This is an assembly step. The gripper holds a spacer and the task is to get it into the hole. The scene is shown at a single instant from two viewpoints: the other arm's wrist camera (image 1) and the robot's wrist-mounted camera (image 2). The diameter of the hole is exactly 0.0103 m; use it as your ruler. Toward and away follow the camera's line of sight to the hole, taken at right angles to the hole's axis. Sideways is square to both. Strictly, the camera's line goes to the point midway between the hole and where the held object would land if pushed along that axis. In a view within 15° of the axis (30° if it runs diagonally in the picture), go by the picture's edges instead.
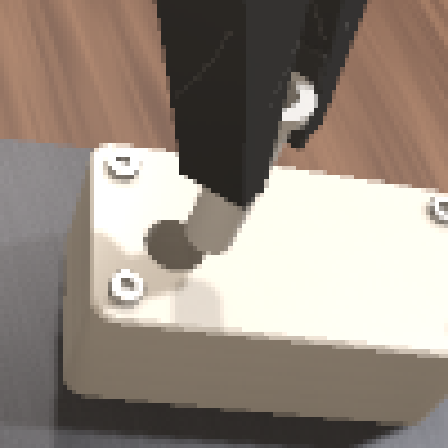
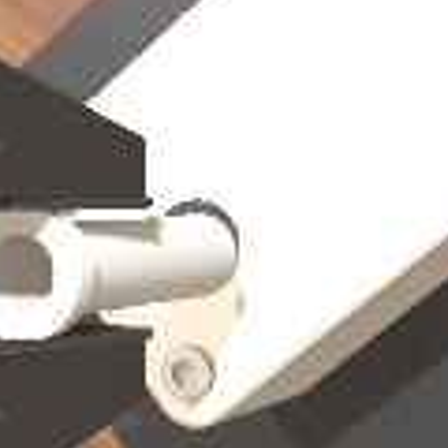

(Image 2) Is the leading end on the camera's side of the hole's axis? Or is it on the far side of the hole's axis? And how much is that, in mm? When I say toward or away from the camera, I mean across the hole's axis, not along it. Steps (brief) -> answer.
Image 2: leading end at [200, 255], hole at [196, 247]
Image 1: leading end at [209, 233], hole at [175, 245]
Let g be the gap along the axis, d the offset away from image 2's camera, and s the offset downward in image 2
s ≈ 0.8 mm
In image 2 it looks -0.3 mm out along the axis: 0.44 g + 0.9 d - 0.01 s = -0.3
In image 1 it looks 3.9 mm out along the axis: 0.62 g + 0.14 d - 0.78 s = 3.9
Solving: g = 8.3 mm, d = -4.4 mm
Answer: 4.4 mm to the camera's side
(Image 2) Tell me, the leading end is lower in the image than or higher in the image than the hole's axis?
Lower
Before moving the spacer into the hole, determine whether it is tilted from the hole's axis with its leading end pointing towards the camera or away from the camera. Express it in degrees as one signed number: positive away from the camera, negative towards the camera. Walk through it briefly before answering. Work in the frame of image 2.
If it were straight, the spacer would be seen about 26° from end-on
It's seen about 26° from end-on
Its tail end leans 26 - 26 = 0°
Answer: 0
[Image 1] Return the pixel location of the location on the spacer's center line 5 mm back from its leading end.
[218, 214]
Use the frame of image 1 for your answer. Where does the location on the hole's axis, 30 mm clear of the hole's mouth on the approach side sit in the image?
[228, 122]
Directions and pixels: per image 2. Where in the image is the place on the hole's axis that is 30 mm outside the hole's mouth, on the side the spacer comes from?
[44, 261]
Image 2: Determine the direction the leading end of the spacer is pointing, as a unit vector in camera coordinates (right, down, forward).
[0.39, 0.00, 0.92]
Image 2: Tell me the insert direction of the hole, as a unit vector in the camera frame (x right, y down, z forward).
[0.39, 0.00, 0.92]
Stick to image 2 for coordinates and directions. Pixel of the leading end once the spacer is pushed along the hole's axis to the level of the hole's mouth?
[234, 251]
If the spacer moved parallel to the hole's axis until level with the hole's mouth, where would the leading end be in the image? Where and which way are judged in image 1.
[195, 262]
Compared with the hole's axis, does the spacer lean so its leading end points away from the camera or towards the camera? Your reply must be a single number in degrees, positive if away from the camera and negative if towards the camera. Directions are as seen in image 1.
0
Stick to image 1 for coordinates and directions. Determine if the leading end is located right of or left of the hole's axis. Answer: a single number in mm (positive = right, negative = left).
4.1
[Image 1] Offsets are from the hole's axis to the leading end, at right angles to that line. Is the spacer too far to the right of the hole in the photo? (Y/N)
Y
